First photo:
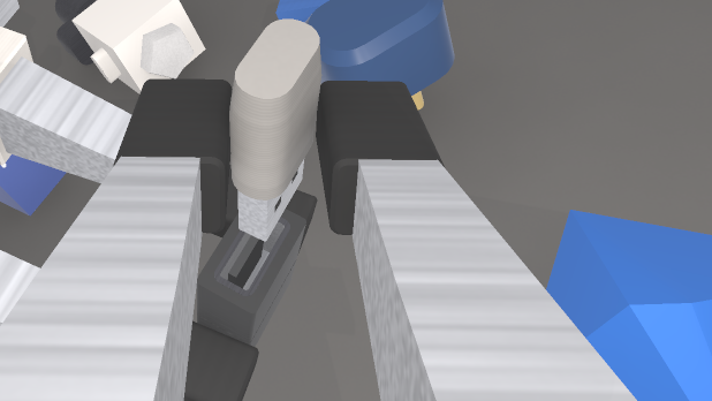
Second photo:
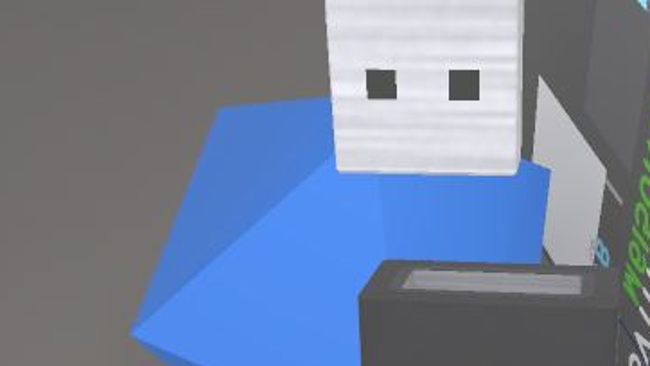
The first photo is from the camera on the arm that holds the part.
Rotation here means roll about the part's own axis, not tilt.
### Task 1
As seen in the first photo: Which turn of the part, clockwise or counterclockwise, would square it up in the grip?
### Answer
counterclockwise
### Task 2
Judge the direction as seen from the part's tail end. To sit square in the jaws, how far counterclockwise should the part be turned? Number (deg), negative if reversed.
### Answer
27
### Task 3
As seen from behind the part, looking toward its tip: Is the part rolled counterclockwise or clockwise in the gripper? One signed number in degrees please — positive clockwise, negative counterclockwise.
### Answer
27
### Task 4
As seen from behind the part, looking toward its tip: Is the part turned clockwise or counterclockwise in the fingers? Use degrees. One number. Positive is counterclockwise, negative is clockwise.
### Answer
-27
